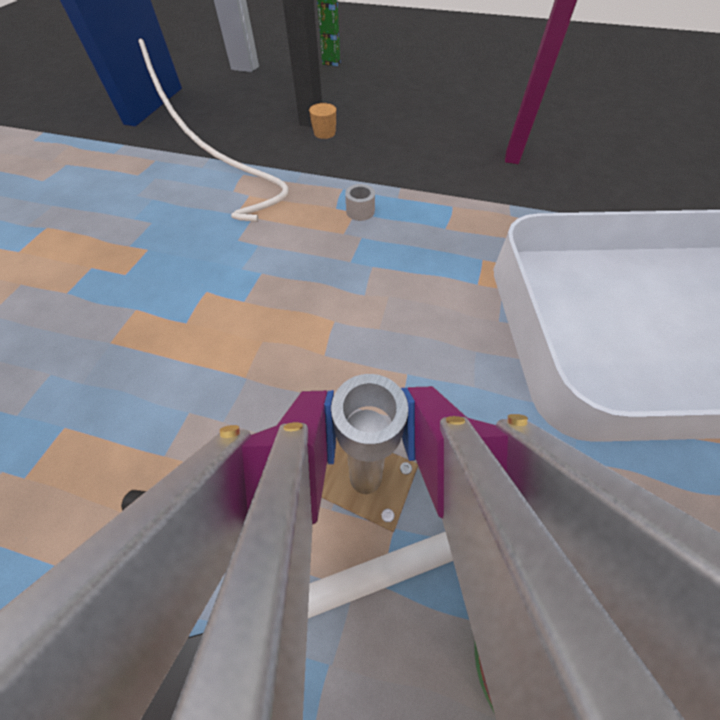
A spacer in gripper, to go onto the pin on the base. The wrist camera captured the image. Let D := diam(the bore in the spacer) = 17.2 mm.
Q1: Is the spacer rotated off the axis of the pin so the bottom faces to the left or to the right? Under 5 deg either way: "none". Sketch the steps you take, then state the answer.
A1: Bottom at x=369, y=428
10 mm back along its center line: x=369, y=416
If it were straight, that would be at x=369, y=416
The difference has a component of 0.0 px to the left
At about 2.97 px/mm, that's 0.0 / 2.97 = 0.0 mm
Its tail end leans asin(0.0 / 10) = 0° that way
Final answer: none
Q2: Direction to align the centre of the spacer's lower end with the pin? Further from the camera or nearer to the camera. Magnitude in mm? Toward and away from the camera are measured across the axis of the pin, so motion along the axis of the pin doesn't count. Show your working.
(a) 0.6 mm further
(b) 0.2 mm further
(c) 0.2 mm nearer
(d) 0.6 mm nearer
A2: Bottom at x=369, y=428, pin at x=366, y=430
Gap along the axis ≈ 3.3 mm
Pushed straight on, it lands at x=368, y=431
Its miss has a component of 1.6 px nearer to the camera
Scale that way ≈ 2.58 px/mm
Offset = 1.6 / 2.58 = 0.6 mm
Final answer: a
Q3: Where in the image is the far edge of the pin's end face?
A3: x=367, y=409
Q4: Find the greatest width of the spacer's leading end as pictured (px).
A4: 68 px
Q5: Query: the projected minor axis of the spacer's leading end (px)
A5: 64 px
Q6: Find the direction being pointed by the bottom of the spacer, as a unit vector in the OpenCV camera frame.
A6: [0.00, 0.54, 0.84]
